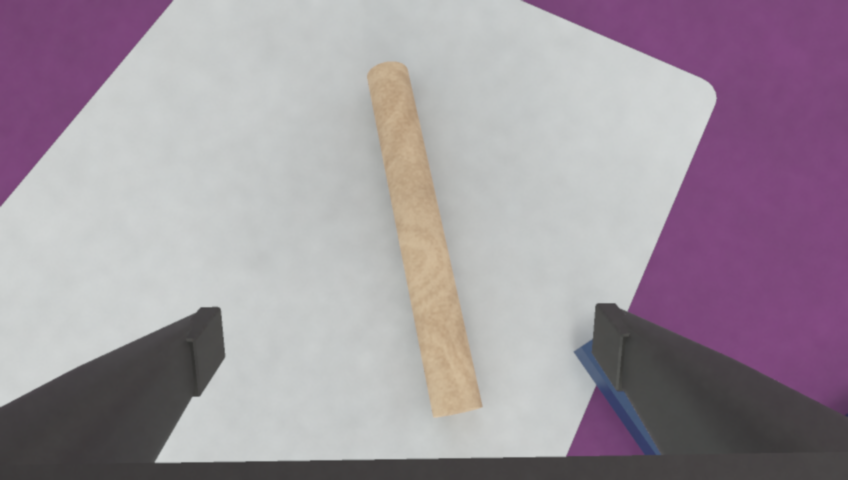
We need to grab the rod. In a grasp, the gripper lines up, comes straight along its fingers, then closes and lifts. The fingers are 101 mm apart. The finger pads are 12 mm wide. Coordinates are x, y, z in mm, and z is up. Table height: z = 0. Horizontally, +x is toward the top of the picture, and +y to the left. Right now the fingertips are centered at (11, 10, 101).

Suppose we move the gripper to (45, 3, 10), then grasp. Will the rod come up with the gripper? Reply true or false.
true

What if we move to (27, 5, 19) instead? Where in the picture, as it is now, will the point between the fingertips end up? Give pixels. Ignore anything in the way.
(422, 331)

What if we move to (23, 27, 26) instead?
(369, 337)

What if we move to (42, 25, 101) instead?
(359, 223)

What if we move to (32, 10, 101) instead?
(410, 255)

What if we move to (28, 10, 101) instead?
(410, 271)

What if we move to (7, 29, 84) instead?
(348, 354)

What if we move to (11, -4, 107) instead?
(464, 326)

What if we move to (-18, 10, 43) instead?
(409, 447)
